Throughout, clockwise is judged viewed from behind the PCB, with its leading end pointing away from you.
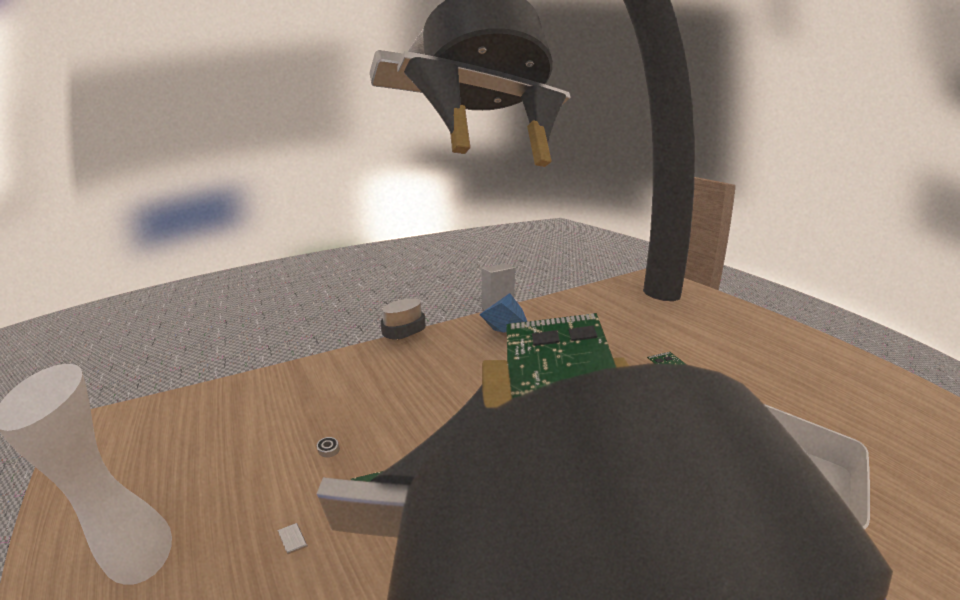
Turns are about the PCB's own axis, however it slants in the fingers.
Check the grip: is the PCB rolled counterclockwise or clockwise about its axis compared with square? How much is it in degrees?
counterclockwise, 10°

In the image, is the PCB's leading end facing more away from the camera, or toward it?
away
